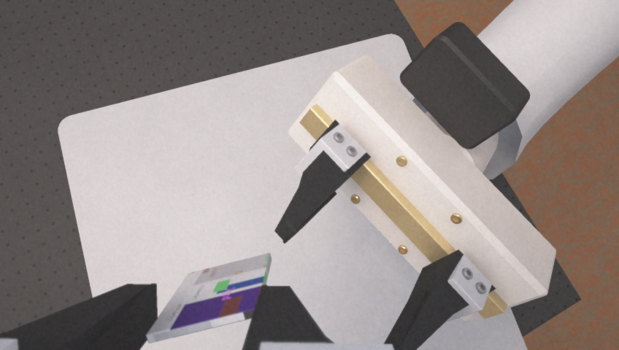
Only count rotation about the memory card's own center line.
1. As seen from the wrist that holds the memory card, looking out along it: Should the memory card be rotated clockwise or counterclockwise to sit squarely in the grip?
Clockwise
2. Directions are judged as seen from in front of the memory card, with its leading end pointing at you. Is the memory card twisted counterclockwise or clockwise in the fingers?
Clockwise
